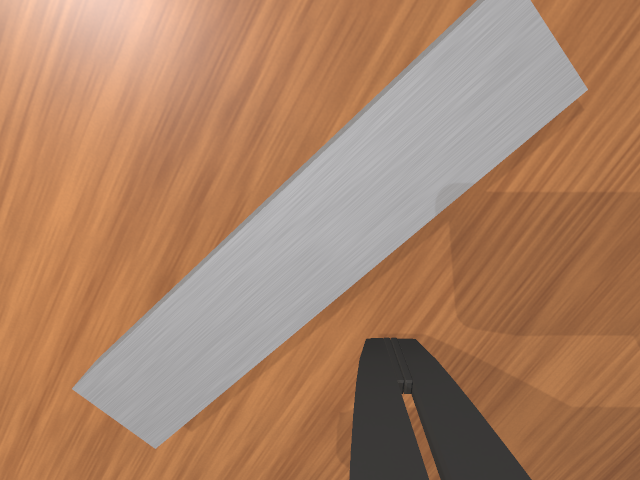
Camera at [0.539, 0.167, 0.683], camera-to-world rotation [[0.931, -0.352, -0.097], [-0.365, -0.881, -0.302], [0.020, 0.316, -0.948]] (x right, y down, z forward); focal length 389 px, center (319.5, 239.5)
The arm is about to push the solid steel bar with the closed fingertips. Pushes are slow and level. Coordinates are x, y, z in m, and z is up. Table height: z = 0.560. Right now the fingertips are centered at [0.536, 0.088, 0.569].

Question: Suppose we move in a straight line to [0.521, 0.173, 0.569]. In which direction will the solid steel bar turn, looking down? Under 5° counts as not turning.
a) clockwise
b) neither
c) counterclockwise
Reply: c

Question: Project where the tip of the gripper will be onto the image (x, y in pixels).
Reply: [244, 114]

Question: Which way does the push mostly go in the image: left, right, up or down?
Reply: up

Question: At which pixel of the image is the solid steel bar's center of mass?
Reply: [301, 247]
